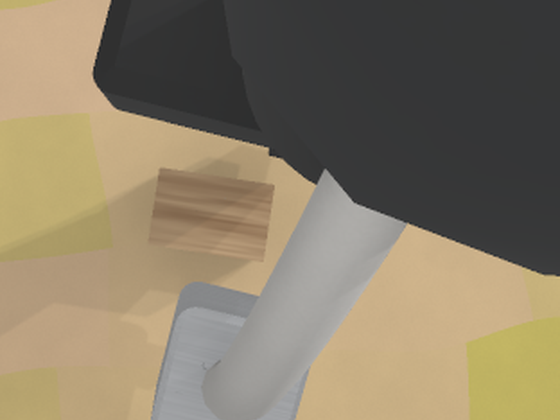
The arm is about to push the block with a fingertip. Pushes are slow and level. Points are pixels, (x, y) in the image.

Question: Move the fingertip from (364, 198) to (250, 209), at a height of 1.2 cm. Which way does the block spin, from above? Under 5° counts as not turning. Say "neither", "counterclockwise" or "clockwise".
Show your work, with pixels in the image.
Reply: In the image, it goes mostly left.
The center of mass is at (210, 214).
The push's line passes through the center of mass.
Pushing left, through the center of mass, slides it with almost no turn.
Answer: neither
